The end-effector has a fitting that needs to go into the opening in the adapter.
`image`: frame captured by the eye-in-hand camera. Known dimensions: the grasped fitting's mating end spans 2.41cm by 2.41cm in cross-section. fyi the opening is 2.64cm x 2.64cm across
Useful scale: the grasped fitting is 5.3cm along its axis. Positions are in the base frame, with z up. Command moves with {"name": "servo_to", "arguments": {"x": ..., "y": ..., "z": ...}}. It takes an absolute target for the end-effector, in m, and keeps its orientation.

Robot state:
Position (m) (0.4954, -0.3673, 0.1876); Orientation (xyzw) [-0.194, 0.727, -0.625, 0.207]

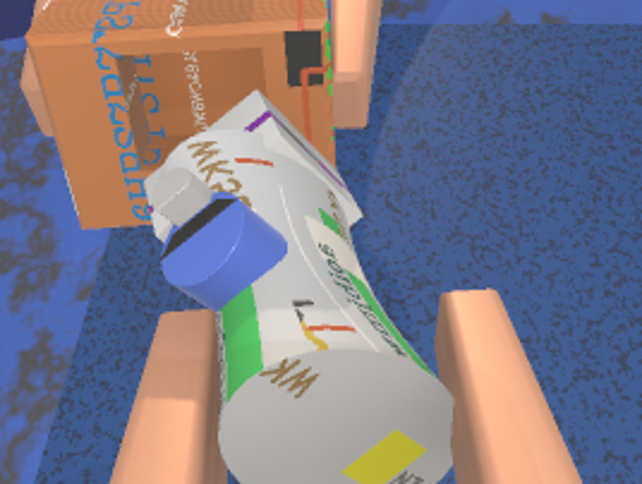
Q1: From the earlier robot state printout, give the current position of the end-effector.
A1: (0.4954, -0.3673, 0.1876)

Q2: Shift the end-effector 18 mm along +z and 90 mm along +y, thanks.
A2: {"name": "servo_to", "arguments": {"x": 0.4954, "y": -0.2773, "z": 0.2056}}
